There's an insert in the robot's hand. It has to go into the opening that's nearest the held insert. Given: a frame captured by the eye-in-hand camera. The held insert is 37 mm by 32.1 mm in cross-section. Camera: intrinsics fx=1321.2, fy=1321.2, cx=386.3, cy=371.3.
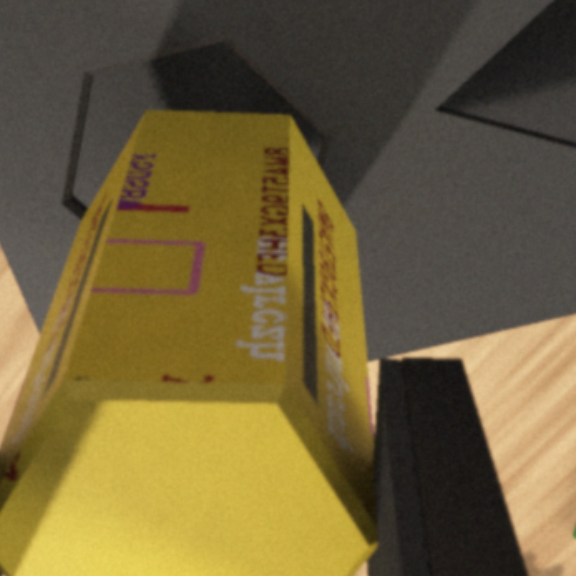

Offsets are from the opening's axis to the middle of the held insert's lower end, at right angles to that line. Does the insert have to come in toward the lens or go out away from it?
in
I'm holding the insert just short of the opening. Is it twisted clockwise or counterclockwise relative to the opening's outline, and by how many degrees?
Clockwise, 18 degrees.
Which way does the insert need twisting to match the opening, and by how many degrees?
Counterclockwise, 18°
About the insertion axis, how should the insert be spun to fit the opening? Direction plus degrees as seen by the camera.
CCW 18°
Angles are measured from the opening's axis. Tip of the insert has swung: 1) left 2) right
1
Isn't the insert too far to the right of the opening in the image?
Yes
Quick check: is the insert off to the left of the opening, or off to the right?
It's off to the right.
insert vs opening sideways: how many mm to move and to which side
5.0 mm, left
